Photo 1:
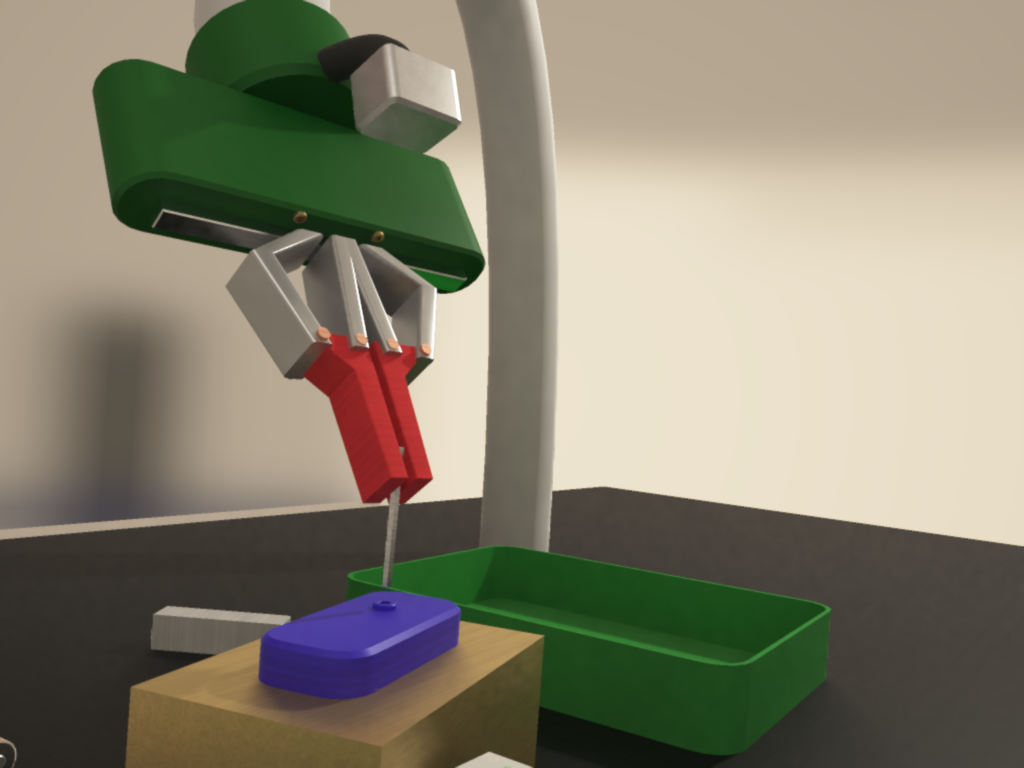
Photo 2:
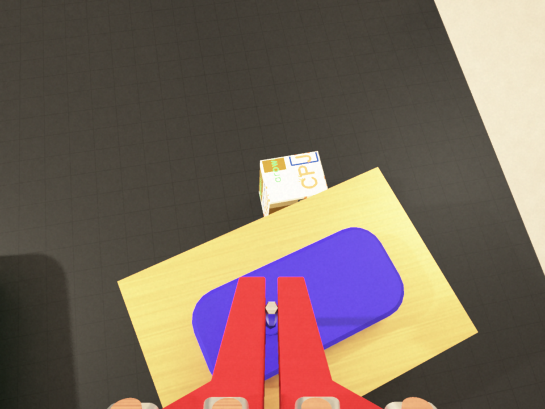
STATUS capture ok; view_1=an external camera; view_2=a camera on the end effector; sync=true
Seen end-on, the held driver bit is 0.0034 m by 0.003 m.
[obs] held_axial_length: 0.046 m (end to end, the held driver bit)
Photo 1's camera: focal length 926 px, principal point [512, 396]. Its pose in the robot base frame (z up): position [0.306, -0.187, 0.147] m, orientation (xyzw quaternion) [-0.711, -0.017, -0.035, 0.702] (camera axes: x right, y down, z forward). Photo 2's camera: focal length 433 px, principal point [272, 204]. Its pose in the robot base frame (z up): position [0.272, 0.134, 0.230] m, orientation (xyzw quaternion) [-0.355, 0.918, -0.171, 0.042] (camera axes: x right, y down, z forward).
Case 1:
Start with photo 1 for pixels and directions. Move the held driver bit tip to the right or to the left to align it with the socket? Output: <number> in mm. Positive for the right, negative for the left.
-0.1
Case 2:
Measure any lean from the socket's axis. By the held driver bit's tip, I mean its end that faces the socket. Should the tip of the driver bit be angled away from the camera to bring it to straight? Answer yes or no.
yes
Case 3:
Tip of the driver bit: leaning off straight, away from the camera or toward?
Toward
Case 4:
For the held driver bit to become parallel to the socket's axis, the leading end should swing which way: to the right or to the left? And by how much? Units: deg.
Right, 1 degree
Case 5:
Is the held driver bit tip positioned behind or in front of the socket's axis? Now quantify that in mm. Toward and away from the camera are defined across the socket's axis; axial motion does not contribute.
In front, 0.1 mm
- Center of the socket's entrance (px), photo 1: [384, 602]
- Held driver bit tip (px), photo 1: [386, 586]
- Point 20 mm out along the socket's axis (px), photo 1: [389, 542]
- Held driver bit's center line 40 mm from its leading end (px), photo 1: [397, 465]
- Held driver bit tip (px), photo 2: [271, 321]
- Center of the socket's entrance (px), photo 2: [271, 323]
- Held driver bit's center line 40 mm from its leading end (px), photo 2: [271, 310]
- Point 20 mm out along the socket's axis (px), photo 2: [273, 317]
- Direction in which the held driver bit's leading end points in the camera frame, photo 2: [0.00, 0.32, 0.95]
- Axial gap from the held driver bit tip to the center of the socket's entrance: 5.4 mm
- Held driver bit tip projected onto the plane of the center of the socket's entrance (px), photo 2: [271, 322]
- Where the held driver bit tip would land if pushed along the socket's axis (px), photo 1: [385, 602]
